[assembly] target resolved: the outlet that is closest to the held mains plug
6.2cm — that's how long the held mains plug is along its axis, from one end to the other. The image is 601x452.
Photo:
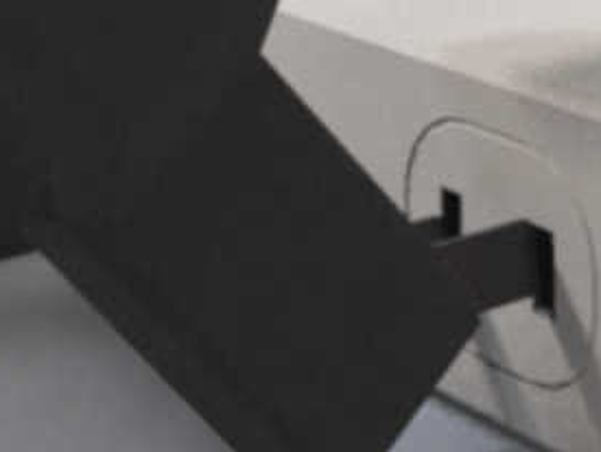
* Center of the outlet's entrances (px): (496, 252)
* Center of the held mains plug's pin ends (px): (489, 252)
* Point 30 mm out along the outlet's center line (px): (189, 342)
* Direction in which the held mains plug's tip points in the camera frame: [0.78, -0.14, 0.61]
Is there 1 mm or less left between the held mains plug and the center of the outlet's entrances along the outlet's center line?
Yes
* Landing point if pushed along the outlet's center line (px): (491, 251)
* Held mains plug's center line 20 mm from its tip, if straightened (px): (291, 310)
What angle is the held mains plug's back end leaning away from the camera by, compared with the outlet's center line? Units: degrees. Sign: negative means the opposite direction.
0.1
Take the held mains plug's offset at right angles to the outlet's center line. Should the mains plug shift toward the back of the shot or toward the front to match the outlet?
Toward the front
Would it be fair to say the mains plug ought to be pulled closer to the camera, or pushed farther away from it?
pulled
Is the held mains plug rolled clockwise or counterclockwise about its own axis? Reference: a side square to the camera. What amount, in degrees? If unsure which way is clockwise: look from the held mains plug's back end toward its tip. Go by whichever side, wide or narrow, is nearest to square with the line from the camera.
11.5° clockwise
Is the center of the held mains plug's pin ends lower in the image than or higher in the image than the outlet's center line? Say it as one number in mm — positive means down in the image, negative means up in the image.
-0.2
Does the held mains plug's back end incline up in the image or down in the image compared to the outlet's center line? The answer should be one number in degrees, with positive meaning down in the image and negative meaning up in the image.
0.3
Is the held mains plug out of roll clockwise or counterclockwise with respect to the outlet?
Counterclockwise
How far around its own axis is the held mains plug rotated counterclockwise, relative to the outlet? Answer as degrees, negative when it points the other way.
13.5
